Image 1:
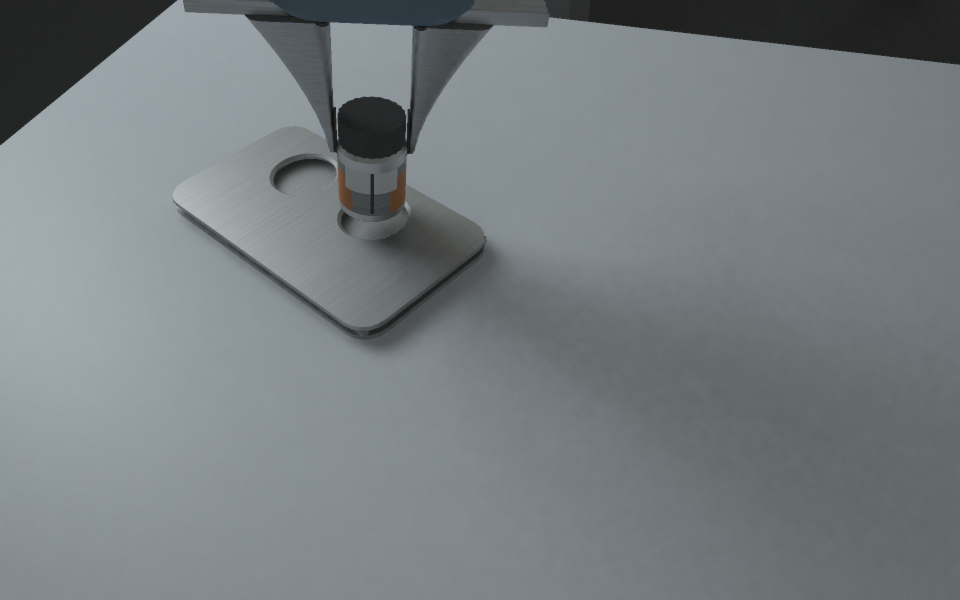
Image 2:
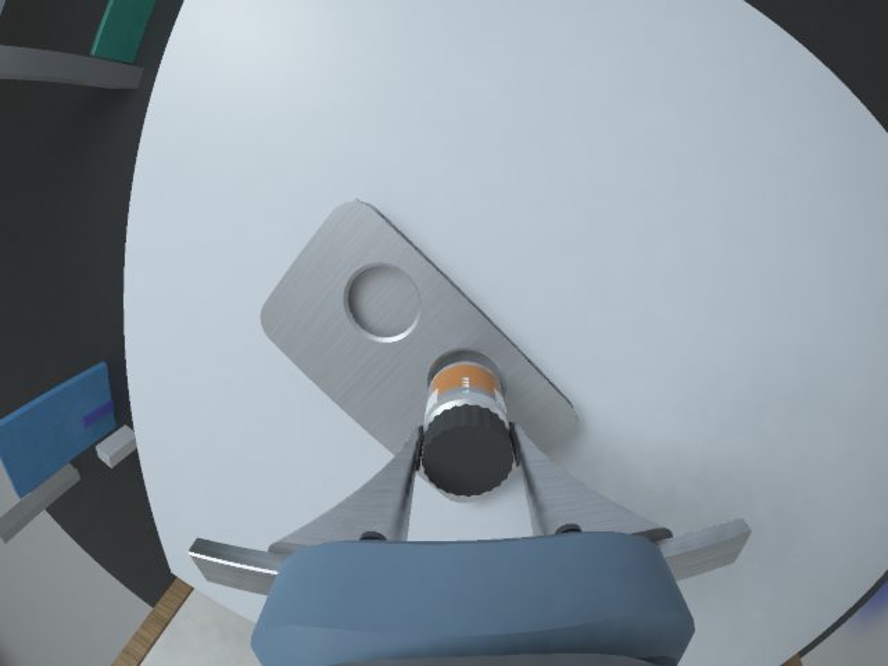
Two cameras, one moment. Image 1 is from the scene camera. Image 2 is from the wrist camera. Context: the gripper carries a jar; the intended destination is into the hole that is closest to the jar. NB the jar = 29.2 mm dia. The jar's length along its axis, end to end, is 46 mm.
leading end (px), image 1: (372, 203)
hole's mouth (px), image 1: (374, 215)
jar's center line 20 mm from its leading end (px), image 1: (372, 167)
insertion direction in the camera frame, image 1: [0.02, 0.70, 0.72]
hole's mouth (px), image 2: (466, 385)
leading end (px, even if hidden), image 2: (464, 392)
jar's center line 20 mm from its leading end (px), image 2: (466, 418)
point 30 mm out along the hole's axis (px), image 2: (458, 422)
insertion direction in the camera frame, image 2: [0.15, -0.32, 0.94]
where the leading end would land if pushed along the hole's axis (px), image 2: (466, 385)
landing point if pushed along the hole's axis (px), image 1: (374, 215)
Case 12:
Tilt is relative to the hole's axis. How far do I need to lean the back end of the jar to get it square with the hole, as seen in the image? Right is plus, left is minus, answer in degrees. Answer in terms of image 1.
-7°
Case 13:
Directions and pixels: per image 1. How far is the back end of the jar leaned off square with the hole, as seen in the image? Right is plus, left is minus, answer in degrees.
7°
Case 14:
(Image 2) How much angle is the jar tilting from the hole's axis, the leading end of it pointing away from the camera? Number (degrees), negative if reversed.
1
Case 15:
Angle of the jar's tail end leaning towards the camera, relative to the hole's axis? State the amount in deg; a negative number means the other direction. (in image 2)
1
